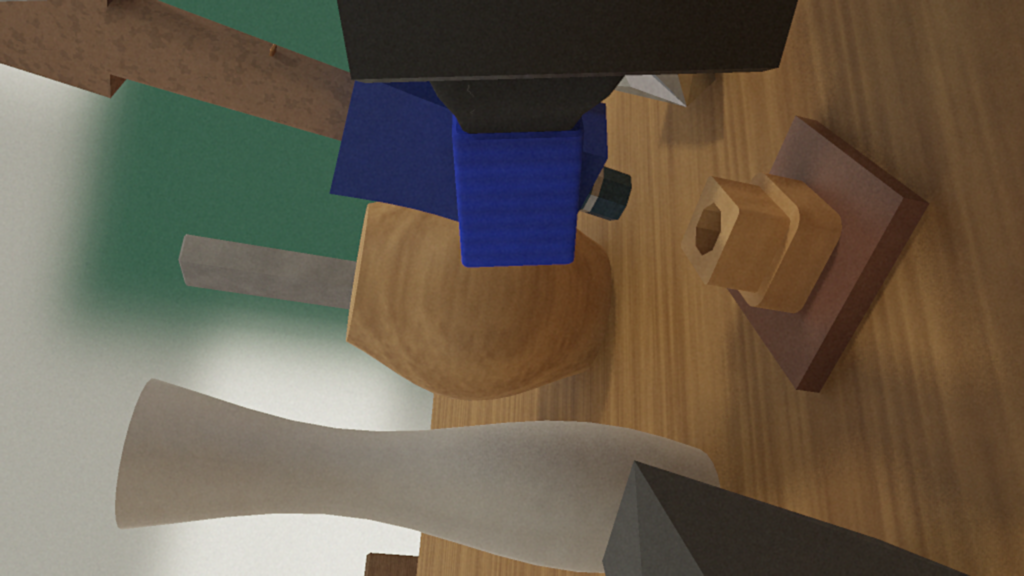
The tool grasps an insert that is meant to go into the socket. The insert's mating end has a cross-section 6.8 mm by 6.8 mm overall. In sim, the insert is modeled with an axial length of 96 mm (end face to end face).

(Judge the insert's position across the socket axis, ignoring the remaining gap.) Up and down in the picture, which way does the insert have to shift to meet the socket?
Down
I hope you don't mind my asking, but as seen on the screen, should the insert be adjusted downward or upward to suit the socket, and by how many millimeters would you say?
Downward, 2.0 mm
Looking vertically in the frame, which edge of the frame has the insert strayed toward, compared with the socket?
The top edge
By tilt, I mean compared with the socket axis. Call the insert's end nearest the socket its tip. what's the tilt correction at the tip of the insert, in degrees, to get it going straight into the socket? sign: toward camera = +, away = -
-3.2°
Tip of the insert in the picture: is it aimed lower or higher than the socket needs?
lower
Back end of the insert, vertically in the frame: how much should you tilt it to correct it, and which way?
7.0°, down
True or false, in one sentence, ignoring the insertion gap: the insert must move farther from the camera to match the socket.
False, it must not move farther from the camera.
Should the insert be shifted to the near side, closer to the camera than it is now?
Yes
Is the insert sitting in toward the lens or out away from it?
out
